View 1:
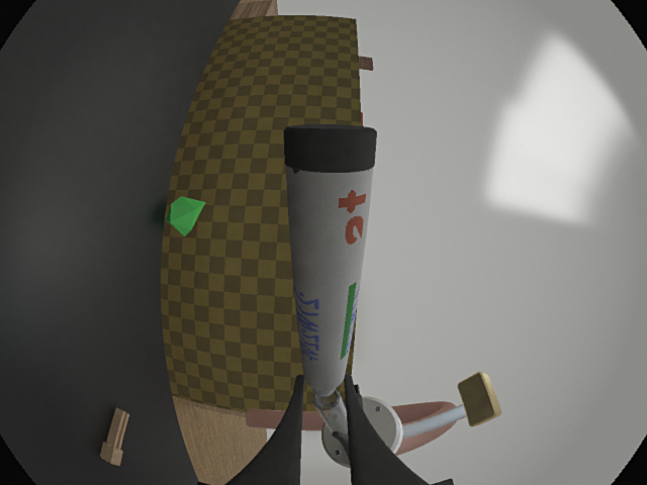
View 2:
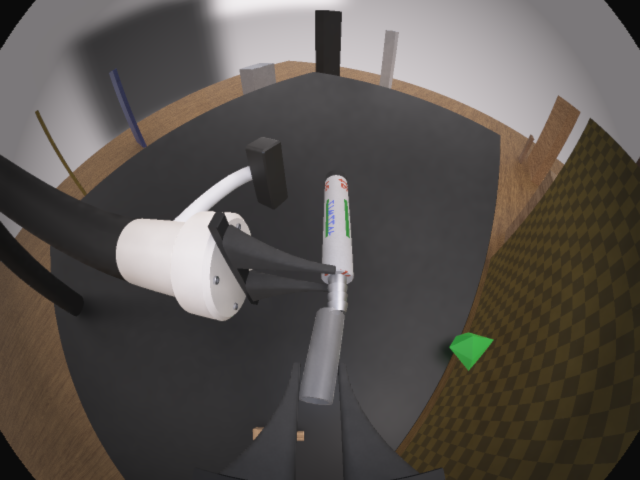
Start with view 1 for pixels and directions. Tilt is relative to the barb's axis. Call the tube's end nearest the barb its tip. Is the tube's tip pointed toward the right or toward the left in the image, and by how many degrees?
Toward the left, 13.2°
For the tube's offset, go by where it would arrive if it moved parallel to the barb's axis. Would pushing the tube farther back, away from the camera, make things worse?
No
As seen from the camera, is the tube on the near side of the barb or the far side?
near
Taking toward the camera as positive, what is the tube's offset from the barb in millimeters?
3.6 mm
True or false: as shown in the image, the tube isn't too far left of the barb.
True
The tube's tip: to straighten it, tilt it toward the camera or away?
Toward, by 6.8°.
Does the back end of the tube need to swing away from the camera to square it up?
Yes
